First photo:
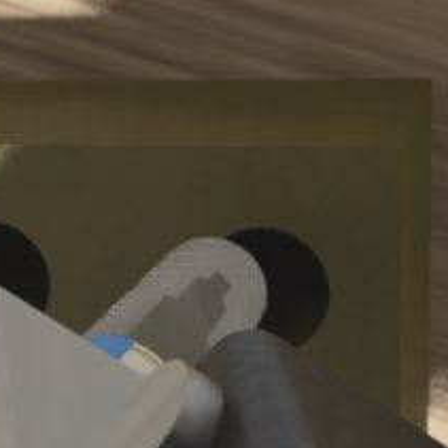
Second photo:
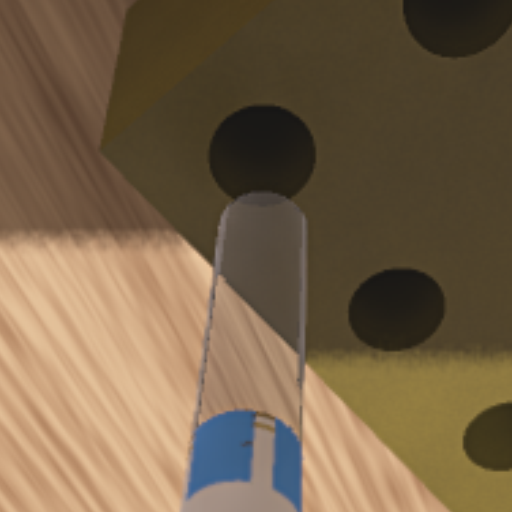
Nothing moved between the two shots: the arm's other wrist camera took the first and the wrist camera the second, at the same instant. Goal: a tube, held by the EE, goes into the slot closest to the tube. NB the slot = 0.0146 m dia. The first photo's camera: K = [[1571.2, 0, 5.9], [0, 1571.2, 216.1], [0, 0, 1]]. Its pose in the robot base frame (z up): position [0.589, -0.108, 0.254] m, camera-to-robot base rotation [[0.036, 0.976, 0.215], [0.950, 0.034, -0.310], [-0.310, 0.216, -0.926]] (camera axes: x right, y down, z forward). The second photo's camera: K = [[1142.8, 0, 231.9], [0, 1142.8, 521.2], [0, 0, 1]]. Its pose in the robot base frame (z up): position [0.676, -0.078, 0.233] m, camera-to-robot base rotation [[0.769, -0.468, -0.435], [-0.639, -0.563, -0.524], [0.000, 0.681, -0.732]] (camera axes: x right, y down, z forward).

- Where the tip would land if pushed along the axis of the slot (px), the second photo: (261, 188)
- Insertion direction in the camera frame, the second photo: [0.00, -0.68, 0.73]
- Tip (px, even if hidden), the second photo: (263, 228)
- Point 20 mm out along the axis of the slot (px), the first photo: (230, 344)
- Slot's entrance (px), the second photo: (262, 157)
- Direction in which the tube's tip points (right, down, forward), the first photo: [0.29, -0.16, 0.94]
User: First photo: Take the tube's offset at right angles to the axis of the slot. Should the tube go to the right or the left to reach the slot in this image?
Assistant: The right
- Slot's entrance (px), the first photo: (262, 291)
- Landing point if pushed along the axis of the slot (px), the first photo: (230, 264)
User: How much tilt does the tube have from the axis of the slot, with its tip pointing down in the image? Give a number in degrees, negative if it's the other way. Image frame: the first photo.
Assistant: 3.5
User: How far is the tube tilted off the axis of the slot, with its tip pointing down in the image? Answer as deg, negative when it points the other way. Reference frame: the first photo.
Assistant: 3.5
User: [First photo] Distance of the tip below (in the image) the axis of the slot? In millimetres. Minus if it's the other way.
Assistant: -2.8
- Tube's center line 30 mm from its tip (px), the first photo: (153, 361)
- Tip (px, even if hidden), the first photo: (211, 291)
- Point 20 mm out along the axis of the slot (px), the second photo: (265, 230)
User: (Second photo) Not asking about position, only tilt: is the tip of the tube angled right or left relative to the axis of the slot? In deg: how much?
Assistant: Right, 3.5°
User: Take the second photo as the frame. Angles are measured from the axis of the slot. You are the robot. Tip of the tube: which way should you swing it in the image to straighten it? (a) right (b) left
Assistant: b
